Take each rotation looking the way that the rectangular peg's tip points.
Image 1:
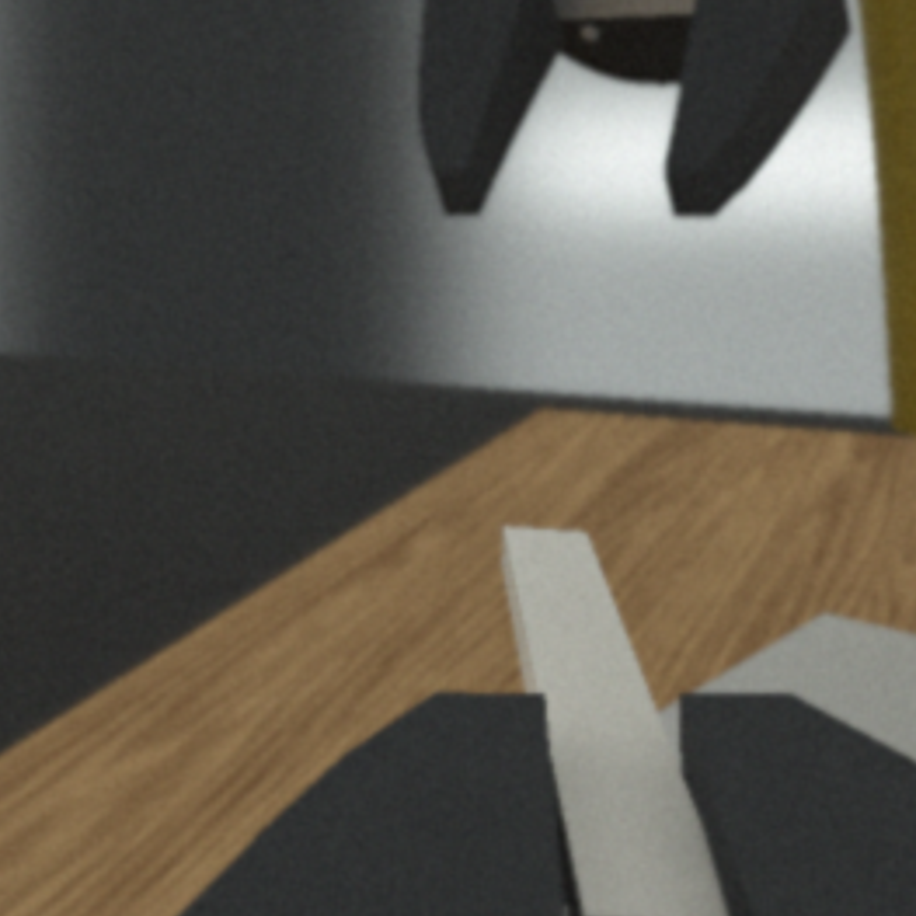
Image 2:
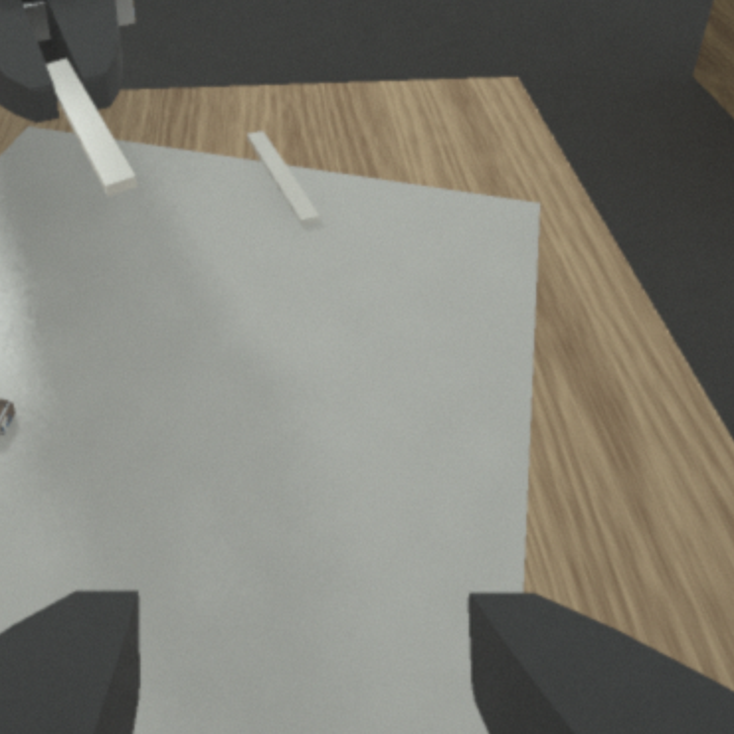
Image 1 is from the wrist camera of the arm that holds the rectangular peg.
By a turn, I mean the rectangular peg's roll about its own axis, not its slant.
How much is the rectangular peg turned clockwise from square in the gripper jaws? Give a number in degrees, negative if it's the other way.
5
